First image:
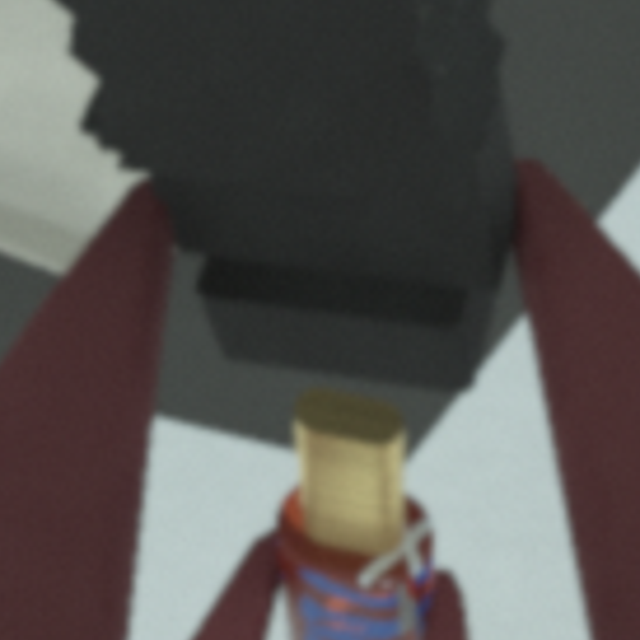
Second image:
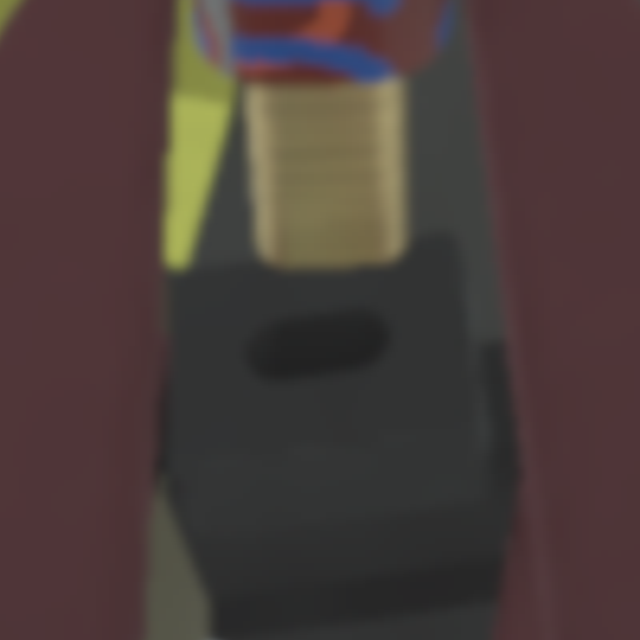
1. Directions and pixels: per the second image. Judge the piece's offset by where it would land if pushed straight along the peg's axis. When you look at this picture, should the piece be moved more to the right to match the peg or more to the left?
right

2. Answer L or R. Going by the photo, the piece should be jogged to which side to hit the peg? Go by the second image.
R

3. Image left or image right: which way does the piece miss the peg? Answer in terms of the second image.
Image left

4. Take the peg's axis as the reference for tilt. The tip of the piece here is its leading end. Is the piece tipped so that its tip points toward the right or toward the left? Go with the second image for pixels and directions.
Its tip points toward the left.

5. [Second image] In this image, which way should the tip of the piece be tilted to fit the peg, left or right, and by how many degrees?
Right, 9 degrees

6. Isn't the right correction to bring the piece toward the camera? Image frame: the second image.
Yes

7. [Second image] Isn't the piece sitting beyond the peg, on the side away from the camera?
Yes

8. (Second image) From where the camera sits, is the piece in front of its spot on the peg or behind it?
behind
